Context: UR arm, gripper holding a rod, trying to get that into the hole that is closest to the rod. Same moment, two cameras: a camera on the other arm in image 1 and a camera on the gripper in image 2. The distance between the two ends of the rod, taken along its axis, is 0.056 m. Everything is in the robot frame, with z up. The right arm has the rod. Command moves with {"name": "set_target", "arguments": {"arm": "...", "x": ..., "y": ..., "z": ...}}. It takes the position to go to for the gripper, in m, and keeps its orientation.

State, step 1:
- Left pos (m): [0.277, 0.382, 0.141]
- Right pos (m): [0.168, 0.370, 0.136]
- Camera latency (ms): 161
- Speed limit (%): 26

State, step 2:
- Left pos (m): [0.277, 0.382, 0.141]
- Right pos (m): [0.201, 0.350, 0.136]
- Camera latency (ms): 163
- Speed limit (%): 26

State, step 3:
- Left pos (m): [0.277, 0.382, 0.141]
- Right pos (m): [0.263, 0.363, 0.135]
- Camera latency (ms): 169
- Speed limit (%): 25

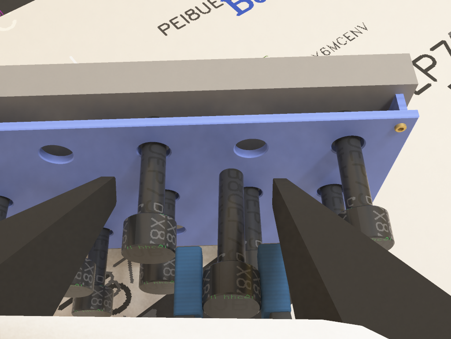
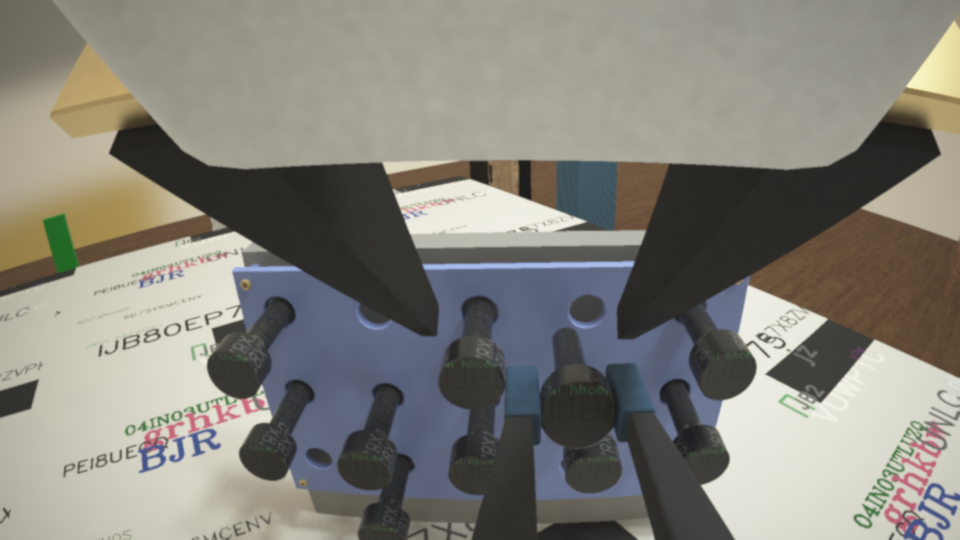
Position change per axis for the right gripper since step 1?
[0.095, -0.007, -0.001]
